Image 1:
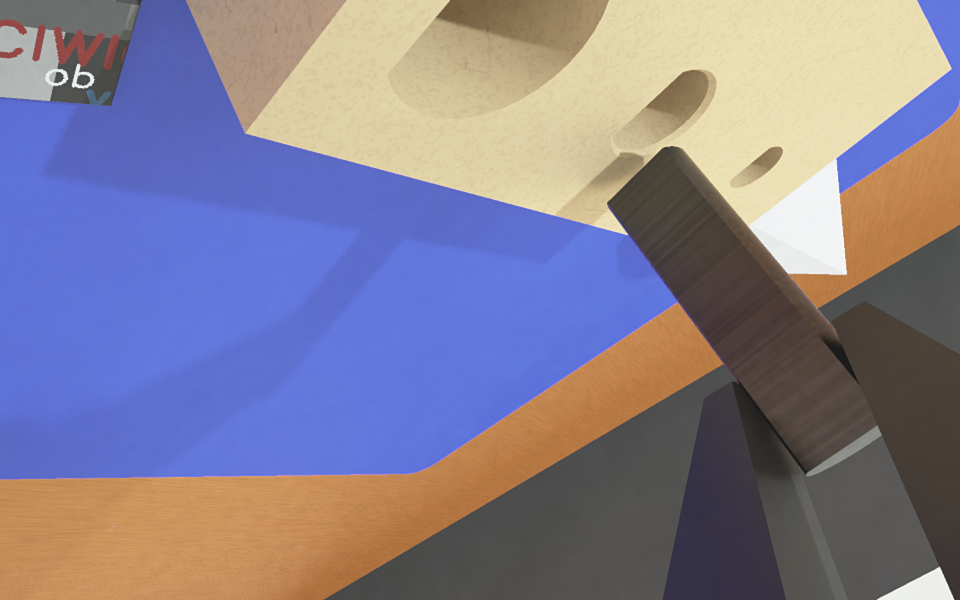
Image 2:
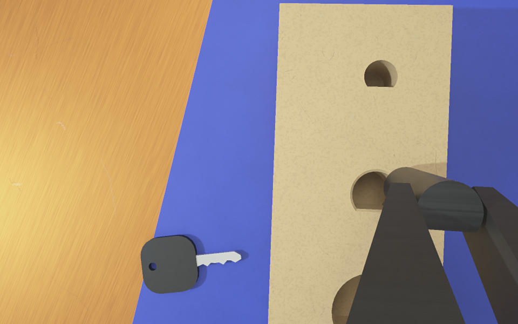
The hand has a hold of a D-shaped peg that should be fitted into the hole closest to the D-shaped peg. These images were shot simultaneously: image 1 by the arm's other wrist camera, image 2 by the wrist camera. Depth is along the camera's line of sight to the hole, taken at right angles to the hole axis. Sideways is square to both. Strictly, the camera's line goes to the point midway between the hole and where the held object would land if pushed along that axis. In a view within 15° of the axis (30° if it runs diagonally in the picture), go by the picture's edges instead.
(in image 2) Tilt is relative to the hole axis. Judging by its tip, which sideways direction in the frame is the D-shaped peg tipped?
Right
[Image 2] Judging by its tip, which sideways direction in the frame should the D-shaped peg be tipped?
Left
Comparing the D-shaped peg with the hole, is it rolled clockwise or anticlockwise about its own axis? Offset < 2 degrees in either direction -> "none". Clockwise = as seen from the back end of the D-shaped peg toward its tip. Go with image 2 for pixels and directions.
none
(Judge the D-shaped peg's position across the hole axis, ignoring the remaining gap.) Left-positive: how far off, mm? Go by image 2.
-9.9 mm
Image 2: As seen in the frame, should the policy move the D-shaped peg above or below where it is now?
Below
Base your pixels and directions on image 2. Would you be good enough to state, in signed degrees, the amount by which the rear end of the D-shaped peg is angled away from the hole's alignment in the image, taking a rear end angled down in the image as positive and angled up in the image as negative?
+3°
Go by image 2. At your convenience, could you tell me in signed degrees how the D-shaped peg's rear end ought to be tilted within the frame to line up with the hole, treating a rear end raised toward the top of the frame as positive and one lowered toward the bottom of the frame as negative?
+3°
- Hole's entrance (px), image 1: [663, 115]
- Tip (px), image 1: [647, 181]
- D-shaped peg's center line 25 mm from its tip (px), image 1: [729, 286]
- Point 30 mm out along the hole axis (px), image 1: [764, 251]
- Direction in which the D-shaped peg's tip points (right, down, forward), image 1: [-0.45, -0.76, 0.47]
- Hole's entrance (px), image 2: [376, 195]
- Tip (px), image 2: [405, 188]
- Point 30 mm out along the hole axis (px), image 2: [395, 202]
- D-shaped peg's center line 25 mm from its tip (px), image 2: [421, 196]
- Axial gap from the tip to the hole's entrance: 5.8 mm
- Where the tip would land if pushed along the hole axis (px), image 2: [401, 187]
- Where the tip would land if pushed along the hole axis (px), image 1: [630, 157]
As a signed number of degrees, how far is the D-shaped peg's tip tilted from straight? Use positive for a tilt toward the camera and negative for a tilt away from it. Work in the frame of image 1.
-4°
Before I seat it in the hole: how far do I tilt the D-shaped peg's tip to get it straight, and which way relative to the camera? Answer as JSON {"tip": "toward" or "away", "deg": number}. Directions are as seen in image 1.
{"tip": "toward", "deg": 4}
